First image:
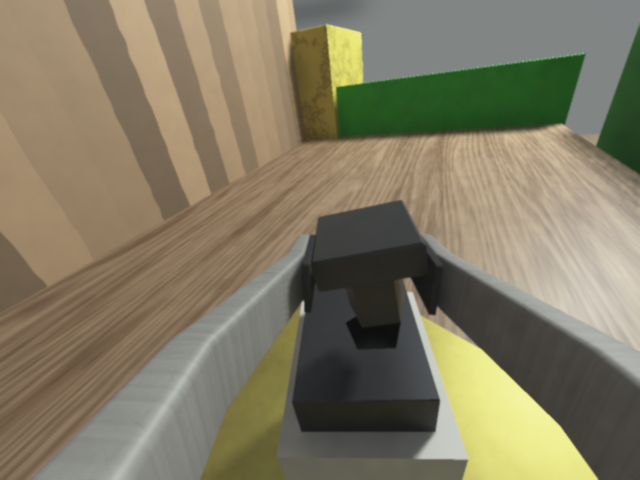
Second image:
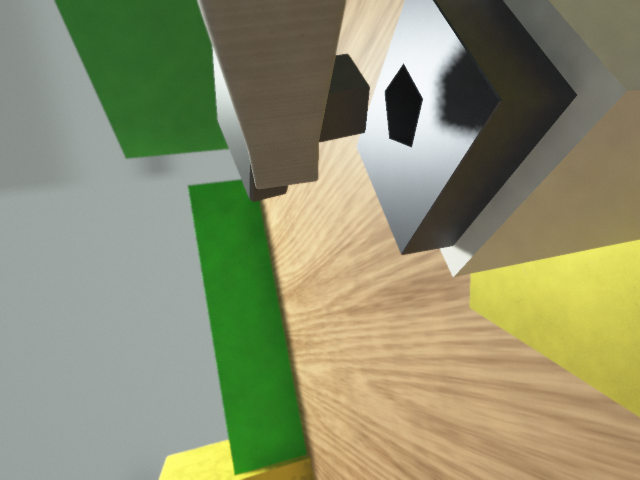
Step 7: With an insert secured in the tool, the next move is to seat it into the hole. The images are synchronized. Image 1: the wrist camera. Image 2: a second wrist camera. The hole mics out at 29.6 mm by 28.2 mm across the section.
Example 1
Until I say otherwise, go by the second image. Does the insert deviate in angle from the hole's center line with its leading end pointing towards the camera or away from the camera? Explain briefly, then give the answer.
If it were straight, the insert would be seen about 68° from end-on
It's seen about 64° from end-on
Its rear end leans 68 - 64 = 4° towards the camera, so its leading end points away from the camera
Answer: away
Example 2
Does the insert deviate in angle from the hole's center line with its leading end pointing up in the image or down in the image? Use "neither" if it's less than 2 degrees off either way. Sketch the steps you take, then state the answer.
Leading end at (353, 96)
30 mm back along its center line: (271, 111)
If it were straight, that would be at (268, 102)
The difference has a component of 9.4 px down in the image
At about 3.21 px/mm, that's 9.4 / 3.21 = 2.9 mm
Its rear end leans asin(2.9 / 30) = 6° that way, so its leading end points up in the image
Answer: up
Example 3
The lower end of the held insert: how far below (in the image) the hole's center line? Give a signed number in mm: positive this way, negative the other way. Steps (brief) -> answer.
Leading end at (353, 96), hole at (401, 108)
Gap along the axis ≈ 19.6 mm
Pushed straight in, it lands at (404, 93)
Its miss has a component of 15.3 px up in the image
Scale that way ≈ 2.88 px/mm
Offset = 15.3 / 2.88 = 5.3 mm
Answer: -5.3
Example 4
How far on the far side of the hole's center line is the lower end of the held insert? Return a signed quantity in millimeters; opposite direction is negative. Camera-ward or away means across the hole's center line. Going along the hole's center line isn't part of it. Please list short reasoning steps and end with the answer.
The second image: leading end at (353, 96), hole at (401, 108)
The first image: leading end at (378, 308), hole at (373, 328)
Let g be the gap along the axis, d the offset away from the second image's camera, and s the offset downward in the second image
s ≈ -5.3 mm
In the second image it looks 16.3 mm out along the axis: 0.88 g + 0.47 d + 0.01 s = 16.3
In the first image it looks 2.5 mm across the axis (right is positive): 0.68 d - 0.74 s = 2.5
Solving: g = 19.7 mm, d = -2.1 mm
Answer: -2.1
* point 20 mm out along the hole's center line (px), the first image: (372, 299)
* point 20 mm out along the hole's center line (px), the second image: (350, 112)
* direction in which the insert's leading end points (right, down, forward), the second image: [0.91, -0.26, 0.31]
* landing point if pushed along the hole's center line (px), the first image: (379, 336)
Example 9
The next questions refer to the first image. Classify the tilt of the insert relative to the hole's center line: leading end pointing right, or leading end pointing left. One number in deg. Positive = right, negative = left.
7
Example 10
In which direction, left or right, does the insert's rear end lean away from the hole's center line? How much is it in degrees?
left, 7 degrees
